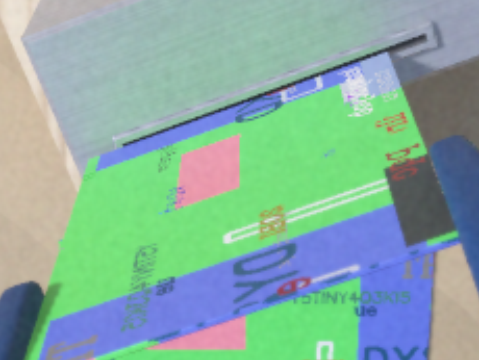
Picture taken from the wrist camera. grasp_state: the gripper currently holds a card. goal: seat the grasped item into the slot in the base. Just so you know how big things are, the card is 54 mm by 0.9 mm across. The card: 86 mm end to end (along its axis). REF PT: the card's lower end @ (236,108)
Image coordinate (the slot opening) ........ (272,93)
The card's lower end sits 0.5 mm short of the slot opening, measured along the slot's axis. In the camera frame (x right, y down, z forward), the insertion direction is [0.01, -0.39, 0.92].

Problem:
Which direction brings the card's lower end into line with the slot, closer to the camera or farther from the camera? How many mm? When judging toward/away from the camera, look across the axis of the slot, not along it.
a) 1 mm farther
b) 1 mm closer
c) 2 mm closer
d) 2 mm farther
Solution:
c

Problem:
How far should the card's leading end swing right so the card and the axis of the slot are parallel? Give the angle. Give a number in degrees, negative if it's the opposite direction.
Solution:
-1.0

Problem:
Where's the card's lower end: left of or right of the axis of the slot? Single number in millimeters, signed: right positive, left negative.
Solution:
-6

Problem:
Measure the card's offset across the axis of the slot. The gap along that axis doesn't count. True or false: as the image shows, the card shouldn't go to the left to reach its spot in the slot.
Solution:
True

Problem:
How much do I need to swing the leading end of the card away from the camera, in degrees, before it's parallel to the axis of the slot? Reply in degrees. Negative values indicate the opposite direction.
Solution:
-0.8
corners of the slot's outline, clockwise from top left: (126,142), (421,34), (423,43), (129,150)
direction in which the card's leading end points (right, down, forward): [0.03, -0.38, 0.93]
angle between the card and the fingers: 3.6°
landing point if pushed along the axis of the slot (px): (236,107)
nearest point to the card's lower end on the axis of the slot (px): (273,94)
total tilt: 1.3°
